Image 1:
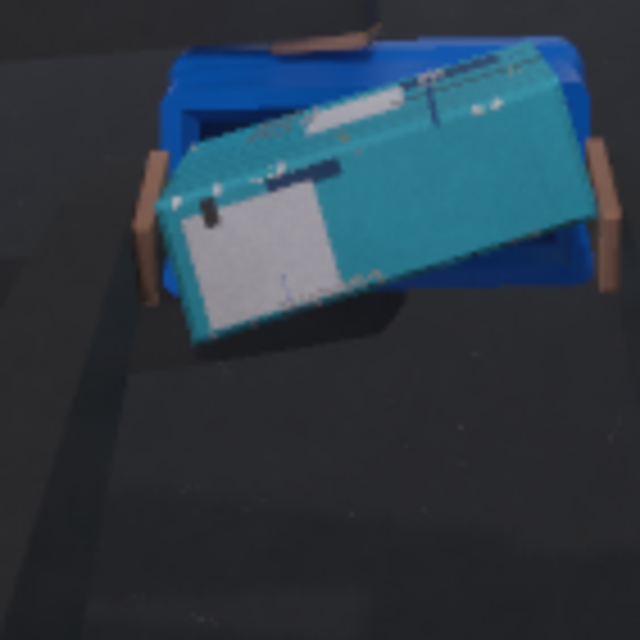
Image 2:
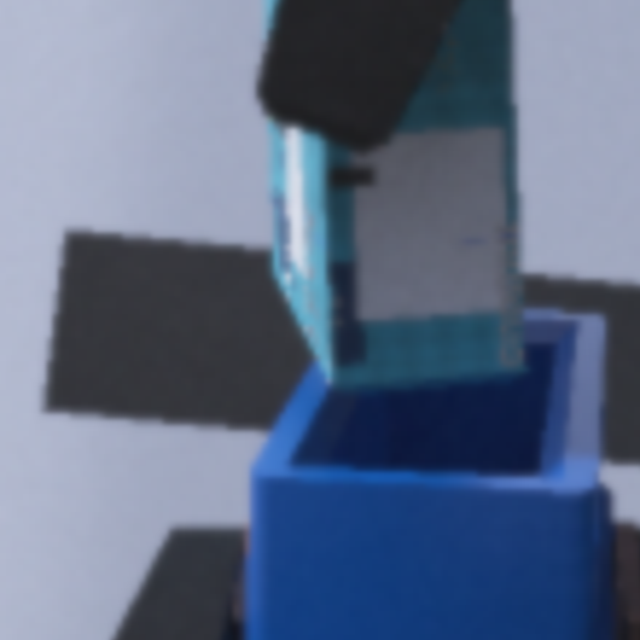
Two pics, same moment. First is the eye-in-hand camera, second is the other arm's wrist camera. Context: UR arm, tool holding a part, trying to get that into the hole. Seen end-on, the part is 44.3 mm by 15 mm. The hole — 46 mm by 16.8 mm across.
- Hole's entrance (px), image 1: [377, 187]
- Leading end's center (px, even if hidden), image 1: [378, 149]
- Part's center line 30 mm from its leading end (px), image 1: [378, 204]
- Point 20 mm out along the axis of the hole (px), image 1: [375, 235]
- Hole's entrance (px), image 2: [452, 382]
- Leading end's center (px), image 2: [385, 325]
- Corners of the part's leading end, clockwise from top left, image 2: [284, 282], [420, 272], [512, 379], [341, 394]
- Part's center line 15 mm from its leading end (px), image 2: [379, 154]
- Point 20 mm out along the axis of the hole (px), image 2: [457, 154]
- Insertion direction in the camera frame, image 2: [-0.02, 1.00, 0.08]
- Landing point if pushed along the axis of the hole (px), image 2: [384, 379]
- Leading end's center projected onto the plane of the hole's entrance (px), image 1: [379, 140]
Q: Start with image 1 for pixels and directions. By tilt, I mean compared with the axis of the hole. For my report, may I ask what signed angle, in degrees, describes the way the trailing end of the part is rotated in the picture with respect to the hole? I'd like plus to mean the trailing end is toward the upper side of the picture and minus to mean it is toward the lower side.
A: +3°
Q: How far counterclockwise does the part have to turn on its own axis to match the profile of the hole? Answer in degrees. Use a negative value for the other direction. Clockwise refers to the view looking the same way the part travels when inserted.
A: -16
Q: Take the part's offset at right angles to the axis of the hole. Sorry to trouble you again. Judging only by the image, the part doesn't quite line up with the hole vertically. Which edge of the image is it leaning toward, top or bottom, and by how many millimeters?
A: Top, 6.0 mm
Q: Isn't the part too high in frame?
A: Yes
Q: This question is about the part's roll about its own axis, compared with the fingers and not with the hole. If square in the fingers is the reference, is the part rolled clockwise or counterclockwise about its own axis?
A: Counterclockwise
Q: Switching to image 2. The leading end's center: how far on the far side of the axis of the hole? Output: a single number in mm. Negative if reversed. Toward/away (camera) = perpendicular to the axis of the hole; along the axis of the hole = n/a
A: +0.9
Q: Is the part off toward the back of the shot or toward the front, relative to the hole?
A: Toward the back
